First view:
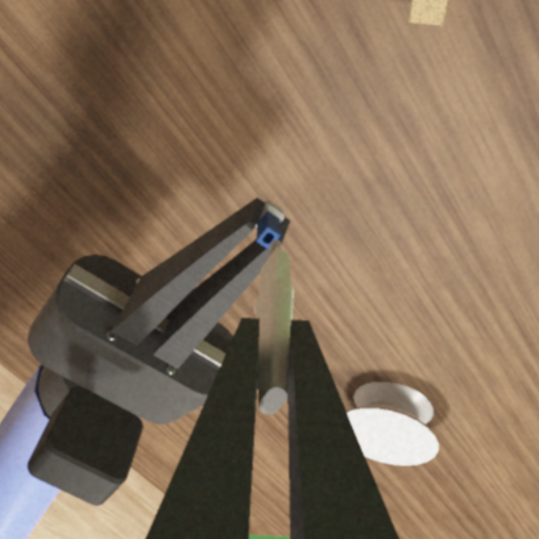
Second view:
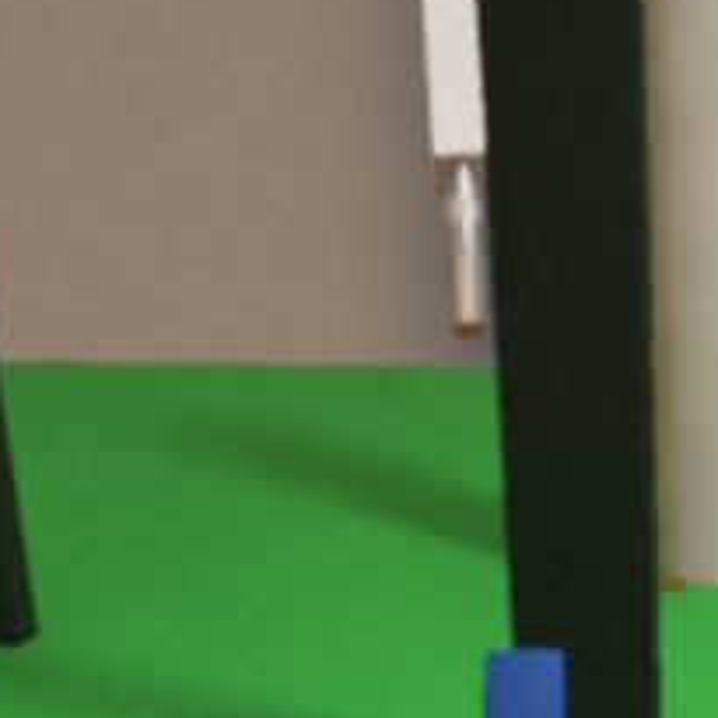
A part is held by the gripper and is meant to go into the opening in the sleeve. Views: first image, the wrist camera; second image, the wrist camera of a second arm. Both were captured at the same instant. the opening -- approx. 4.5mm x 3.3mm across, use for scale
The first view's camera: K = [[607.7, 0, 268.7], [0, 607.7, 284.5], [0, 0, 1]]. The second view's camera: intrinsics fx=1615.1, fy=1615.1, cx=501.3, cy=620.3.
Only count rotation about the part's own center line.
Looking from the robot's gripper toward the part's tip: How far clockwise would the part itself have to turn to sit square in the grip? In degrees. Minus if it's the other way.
-31.8
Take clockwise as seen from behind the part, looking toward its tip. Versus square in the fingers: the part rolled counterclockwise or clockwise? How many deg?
Clockwise, 31.8 deg
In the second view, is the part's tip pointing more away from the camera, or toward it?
Toward
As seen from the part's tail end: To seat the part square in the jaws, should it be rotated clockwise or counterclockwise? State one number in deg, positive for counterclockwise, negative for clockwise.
+31.8
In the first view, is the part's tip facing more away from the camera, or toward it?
Away
